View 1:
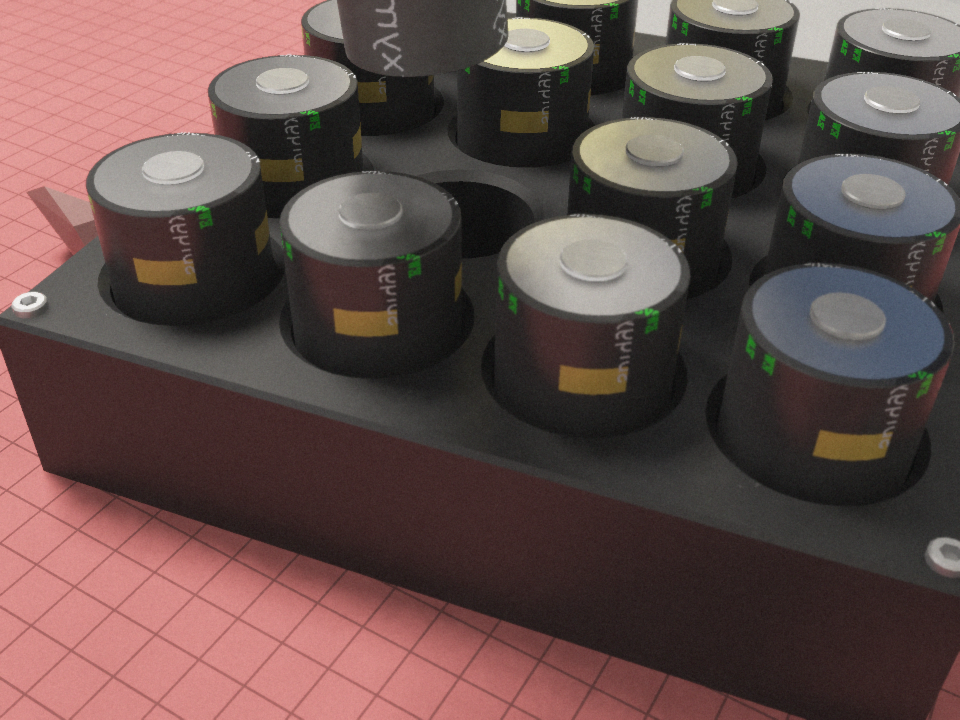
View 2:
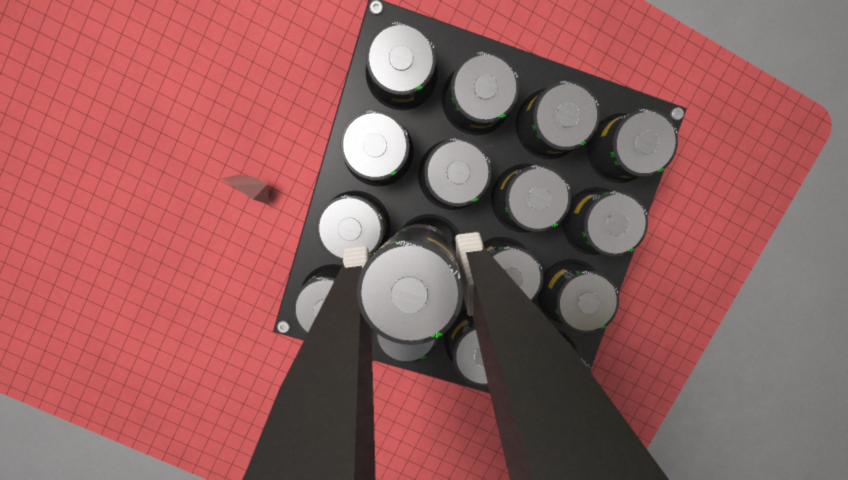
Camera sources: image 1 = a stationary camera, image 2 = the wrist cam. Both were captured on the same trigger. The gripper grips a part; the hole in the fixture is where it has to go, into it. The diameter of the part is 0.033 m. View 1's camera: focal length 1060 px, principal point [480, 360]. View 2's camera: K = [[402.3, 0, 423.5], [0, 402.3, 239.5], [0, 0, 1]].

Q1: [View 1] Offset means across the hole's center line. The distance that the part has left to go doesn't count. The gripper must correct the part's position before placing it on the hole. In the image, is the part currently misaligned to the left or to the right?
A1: To the left
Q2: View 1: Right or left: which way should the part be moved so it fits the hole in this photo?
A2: right
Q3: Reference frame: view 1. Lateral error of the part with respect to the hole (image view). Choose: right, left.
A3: Left
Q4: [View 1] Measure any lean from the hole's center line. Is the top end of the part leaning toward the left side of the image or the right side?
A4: Left side
